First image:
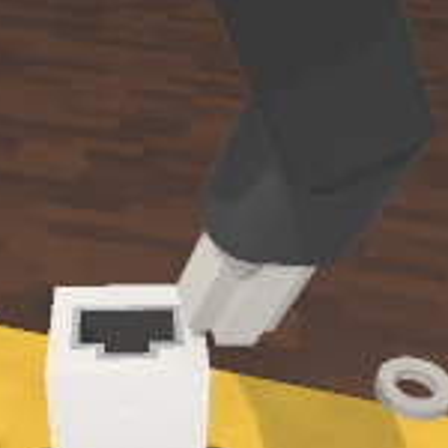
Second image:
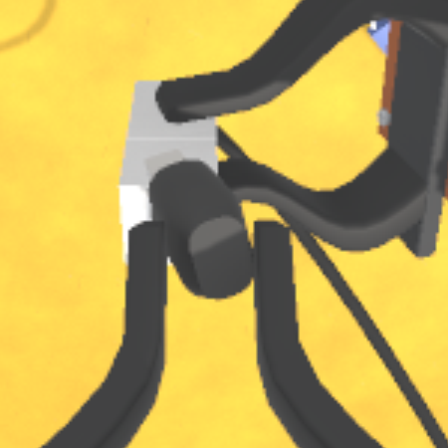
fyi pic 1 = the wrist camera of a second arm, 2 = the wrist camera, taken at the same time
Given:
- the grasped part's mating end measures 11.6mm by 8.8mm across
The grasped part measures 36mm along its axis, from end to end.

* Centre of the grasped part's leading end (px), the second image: [168, 181]

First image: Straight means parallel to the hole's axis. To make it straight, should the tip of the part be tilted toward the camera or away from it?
The tip should be tilted 15° toward the camera.

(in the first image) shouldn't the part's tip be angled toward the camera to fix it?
yes

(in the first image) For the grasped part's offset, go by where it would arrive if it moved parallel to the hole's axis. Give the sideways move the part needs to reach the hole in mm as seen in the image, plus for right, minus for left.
-12.2 mm

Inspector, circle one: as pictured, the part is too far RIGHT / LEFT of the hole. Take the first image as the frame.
Right
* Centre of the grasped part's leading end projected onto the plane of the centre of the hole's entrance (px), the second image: [168, 174]
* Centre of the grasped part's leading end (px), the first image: [223, 310]
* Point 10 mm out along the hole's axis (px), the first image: [125, 259]
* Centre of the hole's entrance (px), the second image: [170, 225]
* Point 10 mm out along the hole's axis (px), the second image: [168, 259]
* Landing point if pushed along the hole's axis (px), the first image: [222, 325]
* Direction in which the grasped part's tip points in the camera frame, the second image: [-0.23, -0.20, 0.95]
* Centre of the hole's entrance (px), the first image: [126, 326]

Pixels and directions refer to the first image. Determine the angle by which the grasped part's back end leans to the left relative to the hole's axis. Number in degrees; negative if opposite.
-17
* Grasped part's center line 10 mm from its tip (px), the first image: [254, 257]
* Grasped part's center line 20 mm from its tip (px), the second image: [195, 219]

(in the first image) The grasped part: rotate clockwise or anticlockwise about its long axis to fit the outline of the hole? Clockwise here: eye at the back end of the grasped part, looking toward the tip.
Clockwise

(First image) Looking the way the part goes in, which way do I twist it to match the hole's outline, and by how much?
Clockwise, 11°
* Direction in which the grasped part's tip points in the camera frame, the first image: [-0.26, 0.60, 0.76]
